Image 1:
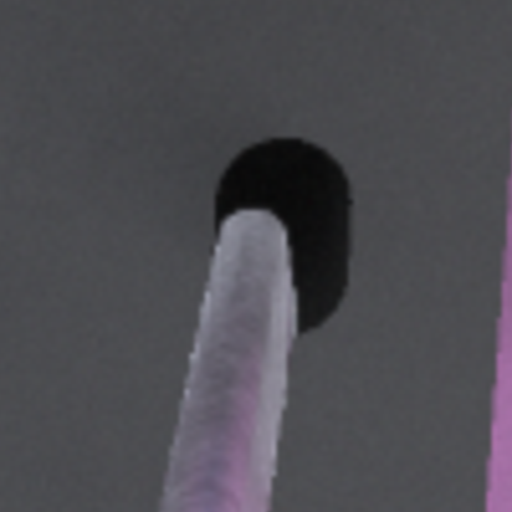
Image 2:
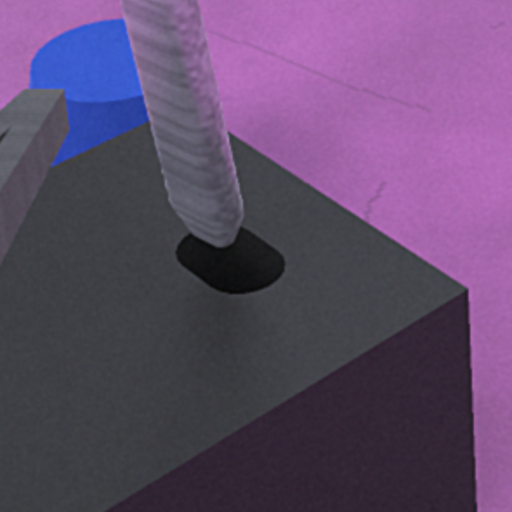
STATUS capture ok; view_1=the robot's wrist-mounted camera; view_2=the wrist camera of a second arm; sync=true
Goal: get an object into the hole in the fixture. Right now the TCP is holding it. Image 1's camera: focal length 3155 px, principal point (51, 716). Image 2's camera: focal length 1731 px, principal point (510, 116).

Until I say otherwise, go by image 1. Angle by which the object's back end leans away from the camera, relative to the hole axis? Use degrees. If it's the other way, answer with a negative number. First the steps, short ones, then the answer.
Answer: If it were straight, the object would be seen about 20° from end-on
It's seen about 22° from end-on
Its back end leans 22 - 20 = 2° farther from the camera, so its leading end points closer to the camera
Final answer: 2

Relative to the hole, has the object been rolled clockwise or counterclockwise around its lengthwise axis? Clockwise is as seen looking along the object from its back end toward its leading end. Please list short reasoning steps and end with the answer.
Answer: Across its leading end, its midline runs from (240, 257) to (281, 253)
Matched to the hole, that would run from (240, 254) to (281, 256)
So it's rolled about 9° counterclockwise
Final answer: Counterclockwise

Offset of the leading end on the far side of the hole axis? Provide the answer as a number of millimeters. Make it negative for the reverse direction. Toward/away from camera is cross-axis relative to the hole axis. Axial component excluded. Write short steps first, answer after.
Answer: Image 1: leading end at (261, 255), hole at (282, 239)
Image 2: leading end at (213, 233), hole at (230, 258)
Let g be the gap along the axis, d the offset away from image 1's camera, and s the offset to the right in image 1
s ≈ -1.6 mm
In image 1 it looks 0.9 mm out along the axis: 0.34 g + 0.94 d + 0.01 s = 0.9
In image 2 it looks 3.0 mm out along the axis: 0.8 g - 0.47 d + 0.38 s = 3.0
Solving: g = 4.2 mm, d = -0.5 mm
Final answer: -0.5

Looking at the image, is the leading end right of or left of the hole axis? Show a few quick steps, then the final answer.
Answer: Leading end at (261, 255), hole at (282, 239)
Gap along the axis ≈ 4.2 mm
Pushed straight in, it lands at (259, 235)
Its miss has a component of 22.5 px left
Scale that way ≈ 14.49 px/mm
Offset = 22.5 / 14.49 = 1.6 mm
Final answer: Left

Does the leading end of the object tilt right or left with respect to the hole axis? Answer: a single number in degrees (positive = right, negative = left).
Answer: 6

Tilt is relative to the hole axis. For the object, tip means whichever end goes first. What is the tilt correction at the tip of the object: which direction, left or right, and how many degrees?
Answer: Left, 6°
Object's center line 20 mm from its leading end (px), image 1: (240, 372)
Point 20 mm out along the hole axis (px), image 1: (294, 345)
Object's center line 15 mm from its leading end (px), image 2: (189, 129)
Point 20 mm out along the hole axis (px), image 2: (210, 111)
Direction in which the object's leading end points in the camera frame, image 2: [0.07, 0.78, 0.62]
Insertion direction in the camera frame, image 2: [0.02, 0.84, 0.55]
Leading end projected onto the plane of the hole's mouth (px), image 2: (217, 263)

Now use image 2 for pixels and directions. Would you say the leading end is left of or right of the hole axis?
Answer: Left
